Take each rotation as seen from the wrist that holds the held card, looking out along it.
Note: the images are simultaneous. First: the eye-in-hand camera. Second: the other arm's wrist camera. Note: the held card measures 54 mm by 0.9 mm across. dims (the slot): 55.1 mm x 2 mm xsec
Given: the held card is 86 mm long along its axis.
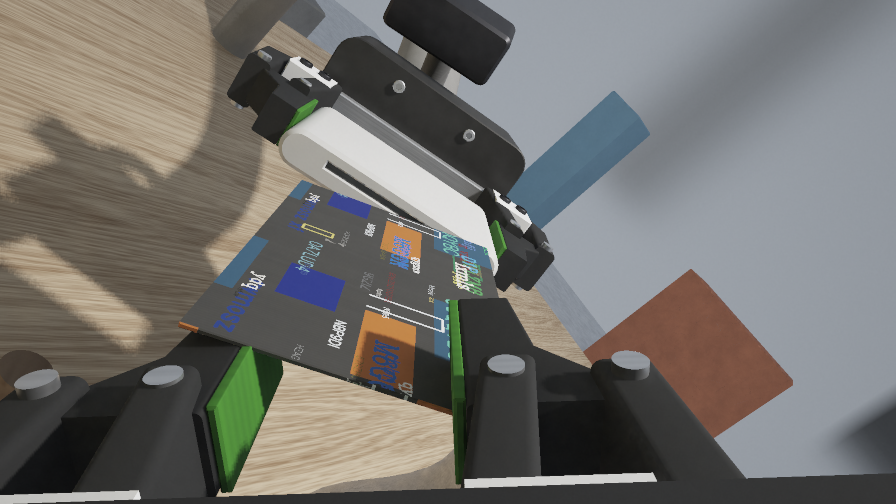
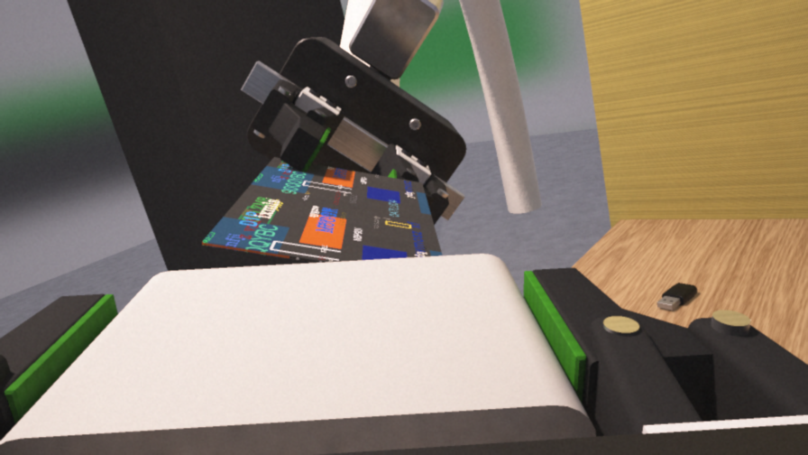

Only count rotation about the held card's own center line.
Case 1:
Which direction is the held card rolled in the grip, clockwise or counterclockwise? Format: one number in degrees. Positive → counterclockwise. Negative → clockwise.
-23
